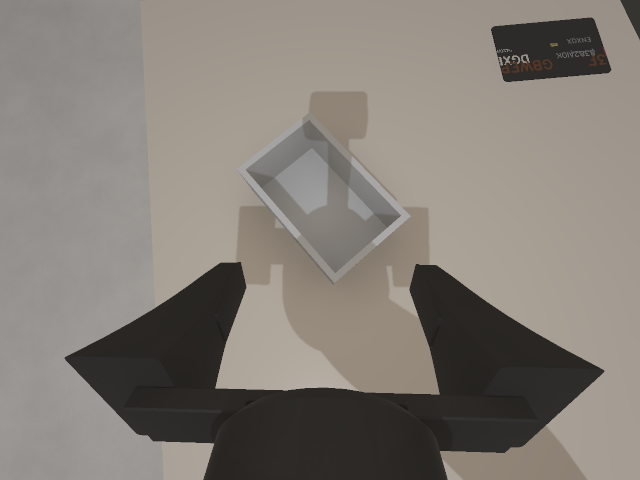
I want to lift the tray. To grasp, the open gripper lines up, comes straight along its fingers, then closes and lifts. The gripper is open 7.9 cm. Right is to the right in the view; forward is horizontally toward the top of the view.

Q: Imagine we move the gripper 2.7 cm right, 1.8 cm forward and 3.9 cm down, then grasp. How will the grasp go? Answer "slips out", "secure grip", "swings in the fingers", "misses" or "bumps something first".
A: bumps something first

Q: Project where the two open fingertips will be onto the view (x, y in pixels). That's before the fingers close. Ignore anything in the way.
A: (307, 249) and (434, 250)

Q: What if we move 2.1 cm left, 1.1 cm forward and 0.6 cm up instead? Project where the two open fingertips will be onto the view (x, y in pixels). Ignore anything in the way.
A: (196, 249) and (368, 251)

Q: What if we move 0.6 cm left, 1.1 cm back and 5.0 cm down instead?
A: (257, 297) and (379, 299)
